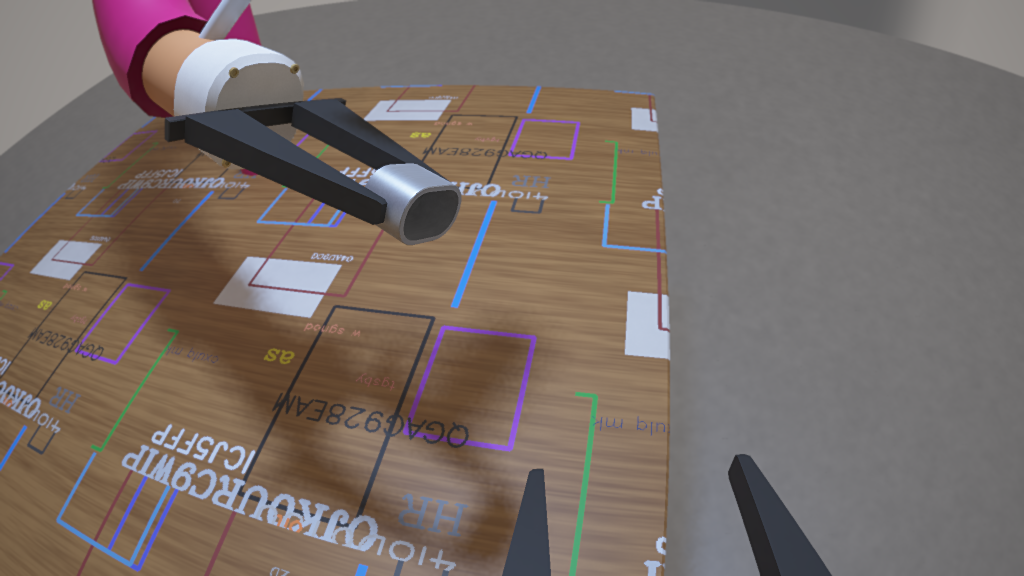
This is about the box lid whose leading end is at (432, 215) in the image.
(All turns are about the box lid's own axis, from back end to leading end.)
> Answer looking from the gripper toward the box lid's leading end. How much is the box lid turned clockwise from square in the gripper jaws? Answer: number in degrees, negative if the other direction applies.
-6
